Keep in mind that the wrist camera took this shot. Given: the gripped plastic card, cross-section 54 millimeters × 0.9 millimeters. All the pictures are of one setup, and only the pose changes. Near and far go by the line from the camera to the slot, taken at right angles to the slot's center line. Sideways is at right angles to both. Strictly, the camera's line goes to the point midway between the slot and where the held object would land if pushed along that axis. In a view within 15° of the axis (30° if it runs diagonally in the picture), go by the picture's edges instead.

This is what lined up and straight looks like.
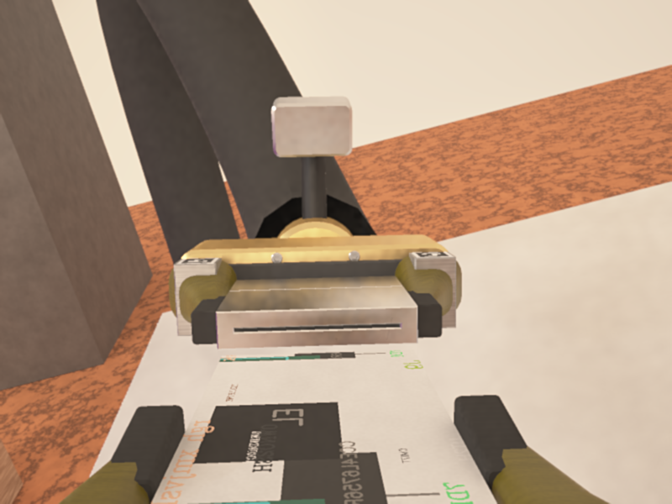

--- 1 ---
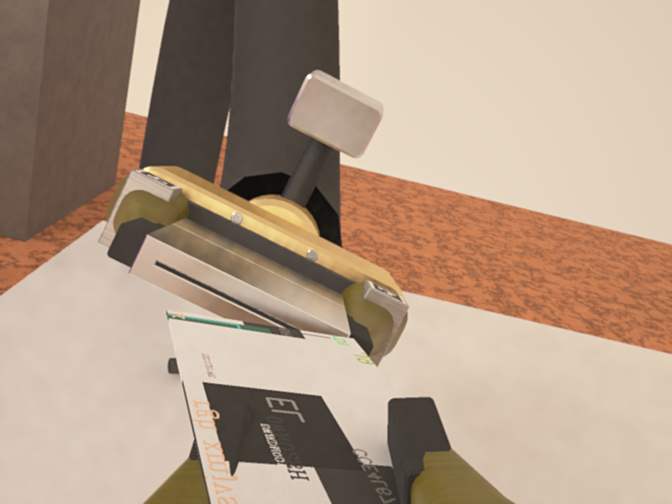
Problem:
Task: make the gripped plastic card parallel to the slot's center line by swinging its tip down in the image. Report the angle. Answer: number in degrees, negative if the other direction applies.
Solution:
10
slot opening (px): (240, 304)

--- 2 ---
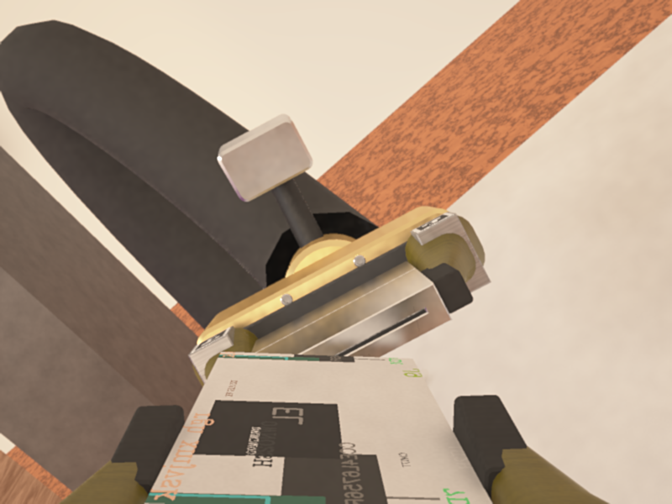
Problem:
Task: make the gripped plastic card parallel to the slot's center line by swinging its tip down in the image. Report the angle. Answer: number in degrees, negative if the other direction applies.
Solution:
1
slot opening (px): (344, 353)

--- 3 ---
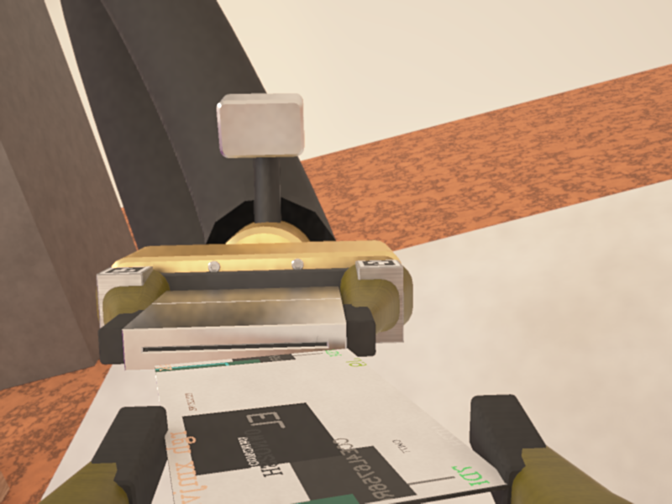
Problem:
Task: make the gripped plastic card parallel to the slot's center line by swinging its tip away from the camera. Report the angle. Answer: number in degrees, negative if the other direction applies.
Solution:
-6
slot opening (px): (235, 347)

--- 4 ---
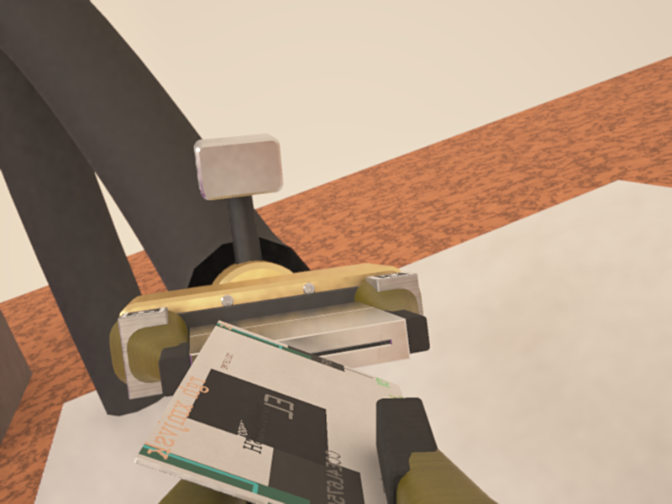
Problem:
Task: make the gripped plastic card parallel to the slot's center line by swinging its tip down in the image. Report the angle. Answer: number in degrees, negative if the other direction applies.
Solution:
7
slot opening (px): (304, 357)

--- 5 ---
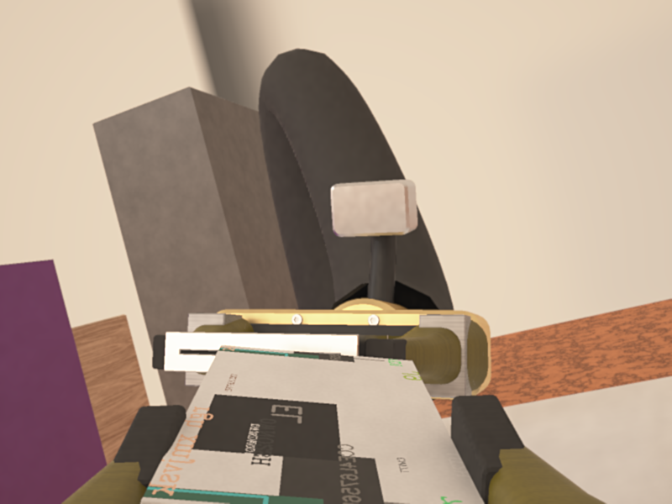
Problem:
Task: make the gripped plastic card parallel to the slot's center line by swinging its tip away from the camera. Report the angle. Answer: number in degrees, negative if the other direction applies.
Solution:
-20
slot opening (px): (256, 353)

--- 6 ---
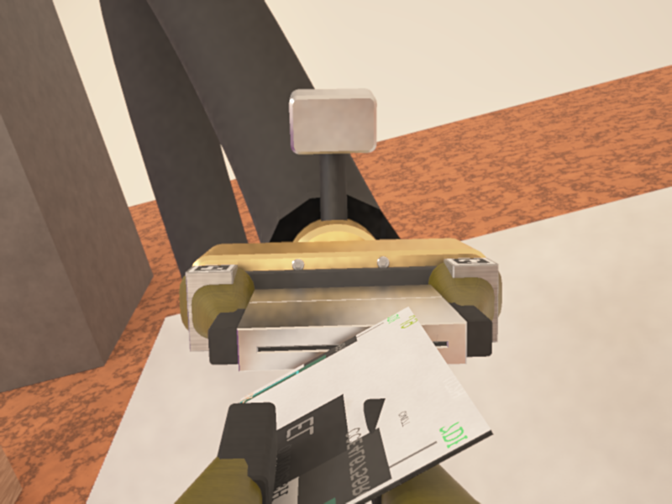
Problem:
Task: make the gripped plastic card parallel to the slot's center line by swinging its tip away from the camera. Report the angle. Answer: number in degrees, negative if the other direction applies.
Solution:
0
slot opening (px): (352, 347)

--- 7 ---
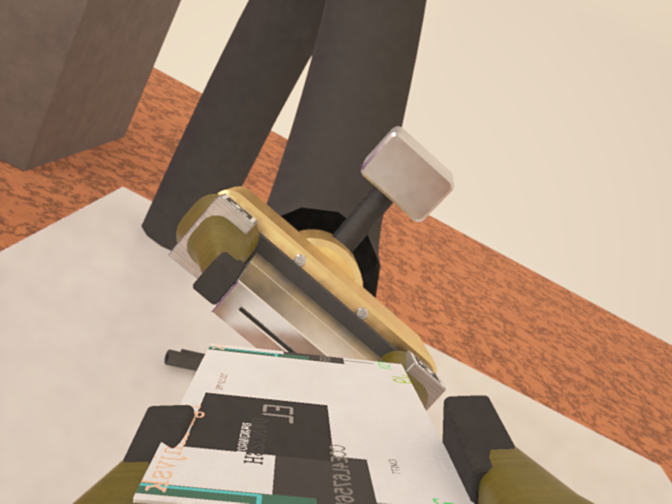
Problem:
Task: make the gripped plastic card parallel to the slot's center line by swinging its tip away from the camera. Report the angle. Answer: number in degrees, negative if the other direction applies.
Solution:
-1
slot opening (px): (309, 367)
